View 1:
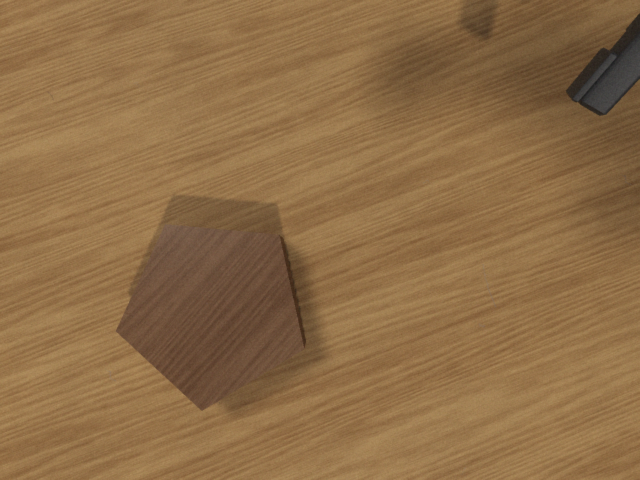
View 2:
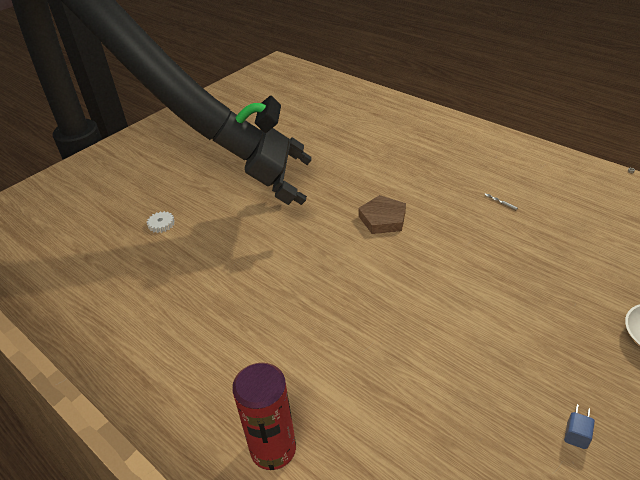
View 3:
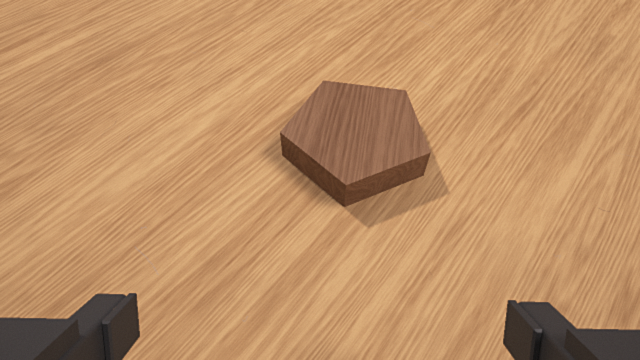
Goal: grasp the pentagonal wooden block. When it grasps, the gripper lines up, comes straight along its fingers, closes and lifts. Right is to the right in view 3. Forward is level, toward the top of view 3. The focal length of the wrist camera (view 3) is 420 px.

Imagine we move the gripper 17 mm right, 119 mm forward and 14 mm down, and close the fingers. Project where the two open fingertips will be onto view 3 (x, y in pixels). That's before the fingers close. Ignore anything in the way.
(252, 75) and (459, 78)

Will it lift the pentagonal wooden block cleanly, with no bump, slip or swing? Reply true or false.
false

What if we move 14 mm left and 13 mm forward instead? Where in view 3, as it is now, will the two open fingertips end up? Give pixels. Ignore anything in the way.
(101, 268) and (441, 274)

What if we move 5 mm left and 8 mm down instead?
(131, 324) and (476, 331)

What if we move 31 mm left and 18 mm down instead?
(55, 336) and (379, 342)

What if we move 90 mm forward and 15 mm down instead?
(207, 121) and (434, 124)
